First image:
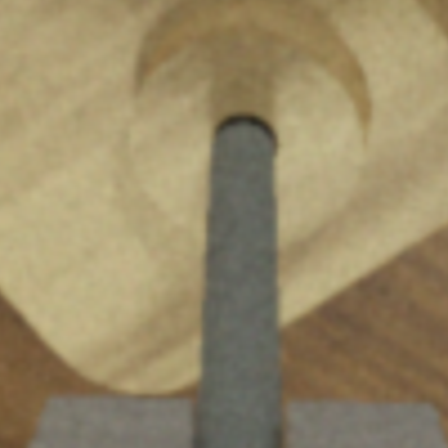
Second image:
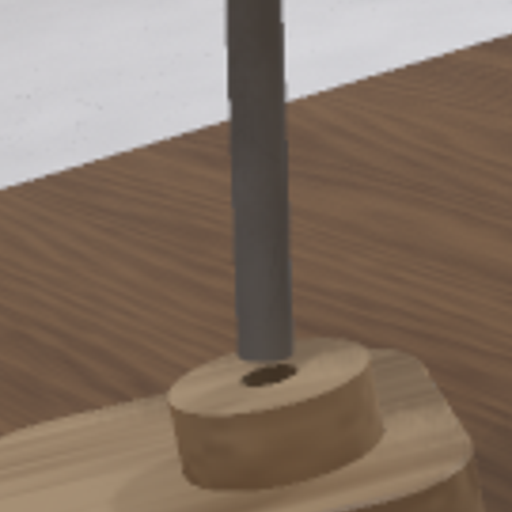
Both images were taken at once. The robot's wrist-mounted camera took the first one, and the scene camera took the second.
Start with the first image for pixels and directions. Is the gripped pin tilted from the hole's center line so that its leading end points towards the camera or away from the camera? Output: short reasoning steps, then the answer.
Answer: Leading end at (242, 154)
30 mm back along its center line: (240, 307)
If it were straight, that would be at (188, 342)
The difference has a component of 46.2 px towards the camera
At about 12.37 px/mm, that's 46.2 / 12.37 = 3.7 mm
Its rear end leans asin(3.7 / 30) = 7° that way, so its leading end points away from the camera
So: Away

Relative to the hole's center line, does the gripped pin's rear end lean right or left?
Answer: Right

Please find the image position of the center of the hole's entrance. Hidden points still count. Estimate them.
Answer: (245, 143)

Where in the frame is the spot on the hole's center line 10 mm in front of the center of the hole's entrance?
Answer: (229, 199)

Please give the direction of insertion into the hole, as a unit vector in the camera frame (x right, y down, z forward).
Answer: [0.18, -0.41, 0.89]

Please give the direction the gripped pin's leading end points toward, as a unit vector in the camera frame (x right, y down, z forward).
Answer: [0.06, -0.32, 0.94]

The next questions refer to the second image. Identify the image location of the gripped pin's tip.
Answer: (265, 354)

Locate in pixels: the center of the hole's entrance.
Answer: (269, 375)

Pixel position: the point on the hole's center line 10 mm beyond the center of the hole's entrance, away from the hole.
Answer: (249, 275)

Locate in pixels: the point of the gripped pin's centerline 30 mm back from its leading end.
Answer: (255, 42)

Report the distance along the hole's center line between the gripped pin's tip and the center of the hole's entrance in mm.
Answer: 2.1 mm

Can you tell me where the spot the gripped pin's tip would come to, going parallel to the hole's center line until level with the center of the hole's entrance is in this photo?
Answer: (269, 375)

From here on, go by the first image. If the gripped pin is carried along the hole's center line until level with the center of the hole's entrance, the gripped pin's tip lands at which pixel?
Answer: (245, 143)

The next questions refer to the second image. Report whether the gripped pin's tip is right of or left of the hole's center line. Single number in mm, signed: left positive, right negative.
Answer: -0.1
